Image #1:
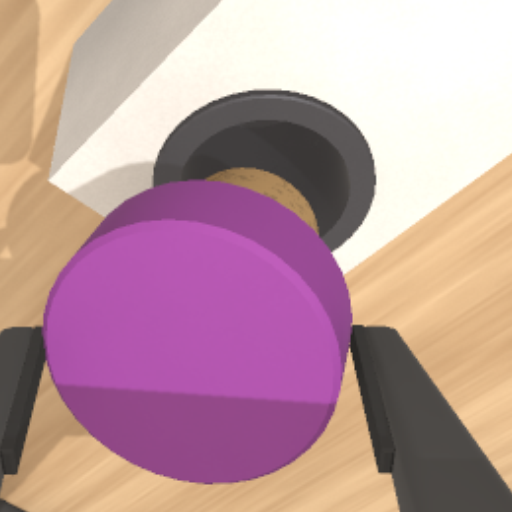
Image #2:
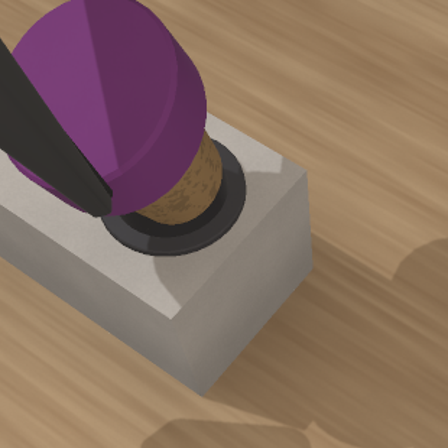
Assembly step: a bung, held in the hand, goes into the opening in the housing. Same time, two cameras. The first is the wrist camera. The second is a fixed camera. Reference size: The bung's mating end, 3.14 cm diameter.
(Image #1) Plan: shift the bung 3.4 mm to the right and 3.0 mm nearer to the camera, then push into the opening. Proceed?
No. Tilt the bung's rear end 12 deg to the right and 17 deg further from the camera, pivoting on its leading end. Then make that move, and push it straight in.
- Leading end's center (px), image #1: (248, 235)
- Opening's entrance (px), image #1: (264, 193)
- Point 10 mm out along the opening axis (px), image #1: (266, 228)
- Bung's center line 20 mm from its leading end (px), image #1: (224, 284)
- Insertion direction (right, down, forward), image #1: [-0.01, -0.73, 0.68]
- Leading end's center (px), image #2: (177, 177)
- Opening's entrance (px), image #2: (170, 189)
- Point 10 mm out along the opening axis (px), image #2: (163, 164)
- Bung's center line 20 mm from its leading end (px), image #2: (140, 143)
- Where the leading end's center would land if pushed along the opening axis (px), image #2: (182, 197)
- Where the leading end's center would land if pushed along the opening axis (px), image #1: (246, 206)
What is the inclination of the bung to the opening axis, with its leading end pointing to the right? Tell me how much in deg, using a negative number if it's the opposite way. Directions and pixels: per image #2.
18
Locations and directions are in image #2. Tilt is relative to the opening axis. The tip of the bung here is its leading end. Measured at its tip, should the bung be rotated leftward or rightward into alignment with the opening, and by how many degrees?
Leftward, 18°
